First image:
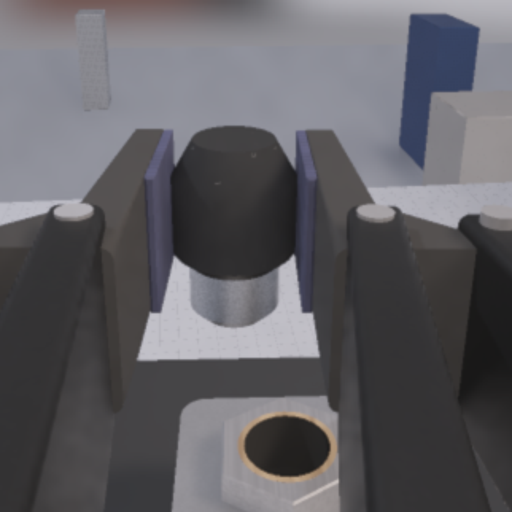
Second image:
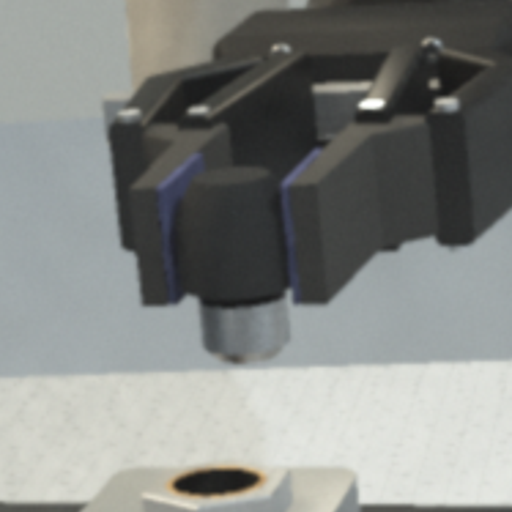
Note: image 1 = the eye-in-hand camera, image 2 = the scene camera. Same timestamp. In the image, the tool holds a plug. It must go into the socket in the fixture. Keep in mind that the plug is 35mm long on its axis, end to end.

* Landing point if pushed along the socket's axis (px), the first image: [235, 424]
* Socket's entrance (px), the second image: [216, 482]
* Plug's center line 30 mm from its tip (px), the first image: [234, 165]
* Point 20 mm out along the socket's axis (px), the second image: [207, 383]

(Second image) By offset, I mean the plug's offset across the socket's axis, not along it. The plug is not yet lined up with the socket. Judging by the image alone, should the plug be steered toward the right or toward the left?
Toward the left
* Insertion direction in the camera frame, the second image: [0.11, 0.98, 0.17]
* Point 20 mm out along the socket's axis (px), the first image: [289, 361]
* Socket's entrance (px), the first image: [287, 444]
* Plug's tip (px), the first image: [234, 310]

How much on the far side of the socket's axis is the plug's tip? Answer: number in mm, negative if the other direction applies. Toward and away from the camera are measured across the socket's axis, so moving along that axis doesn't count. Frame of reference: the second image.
-8.8
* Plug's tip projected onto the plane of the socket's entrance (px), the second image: [260, 492]
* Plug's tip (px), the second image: [247, 354]
